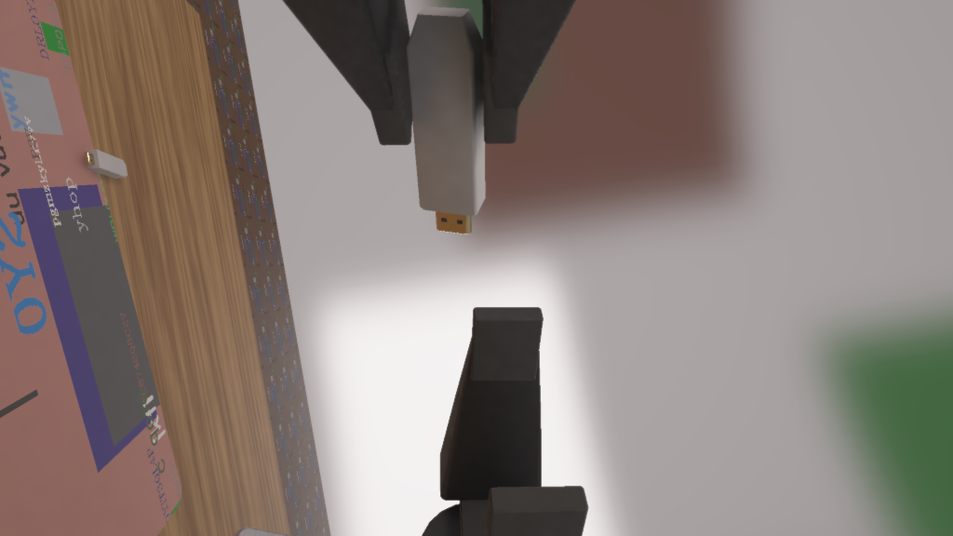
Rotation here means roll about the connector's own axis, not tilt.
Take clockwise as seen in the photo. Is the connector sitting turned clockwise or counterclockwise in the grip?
clockwise

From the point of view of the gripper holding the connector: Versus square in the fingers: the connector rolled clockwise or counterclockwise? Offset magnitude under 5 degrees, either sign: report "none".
clockwise

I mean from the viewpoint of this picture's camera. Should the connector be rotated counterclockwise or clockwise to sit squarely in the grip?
counterclockwise
